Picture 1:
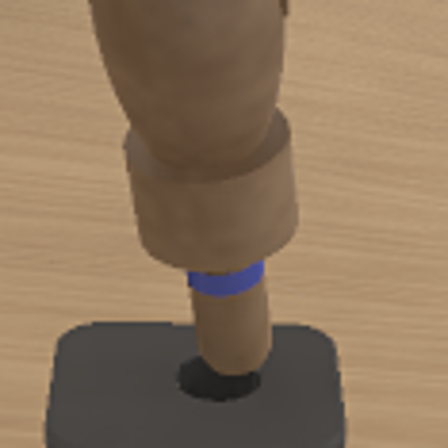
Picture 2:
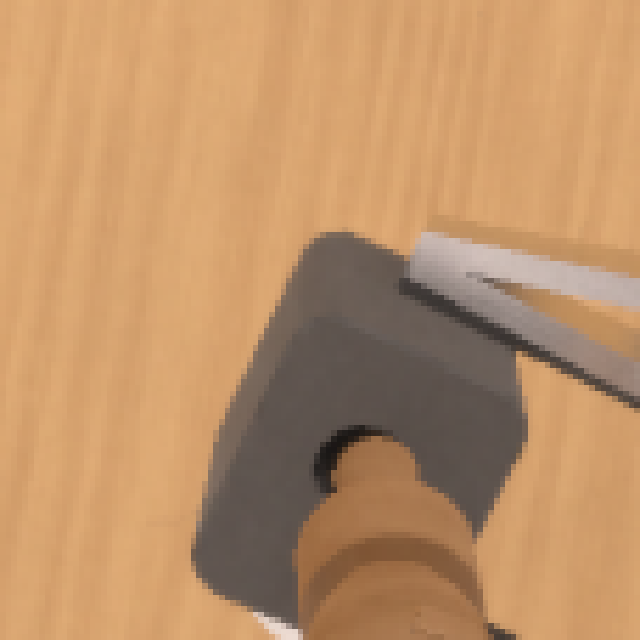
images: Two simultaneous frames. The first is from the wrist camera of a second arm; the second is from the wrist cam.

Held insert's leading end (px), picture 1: (237, 356)
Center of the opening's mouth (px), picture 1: (218, 376)
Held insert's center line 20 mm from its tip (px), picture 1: (215, 198)
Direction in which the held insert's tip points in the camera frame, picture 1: [0.08, 0.77, 0.64]
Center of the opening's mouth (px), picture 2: (361, 471)
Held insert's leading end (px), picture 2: (375, 465)
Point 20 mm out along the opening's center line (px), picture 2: (359, 544)
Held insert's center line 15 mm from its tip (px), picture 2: (384, 545)
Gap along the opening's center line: 3 mm
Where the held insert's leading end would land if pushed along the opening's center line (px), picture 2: (375, 456)
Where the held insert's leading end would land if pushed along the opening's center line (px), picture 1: (236, 379)
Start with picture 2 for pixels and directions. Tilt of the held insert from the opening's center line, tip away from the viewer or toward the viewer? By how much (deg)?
10° toward
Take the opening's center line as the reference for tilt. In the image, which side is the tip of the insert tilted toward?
Left
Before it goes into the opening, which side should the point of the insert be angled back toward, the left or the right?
It should be angled back toward the right.
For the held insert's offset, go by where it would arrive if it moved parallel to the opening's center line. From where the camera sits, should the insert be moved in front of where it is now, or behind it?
behind
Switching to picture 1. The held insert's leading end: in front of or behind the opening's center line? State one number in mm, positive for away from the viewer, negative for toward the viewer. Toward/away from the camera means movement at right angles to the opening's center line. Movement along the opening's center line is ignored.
-1
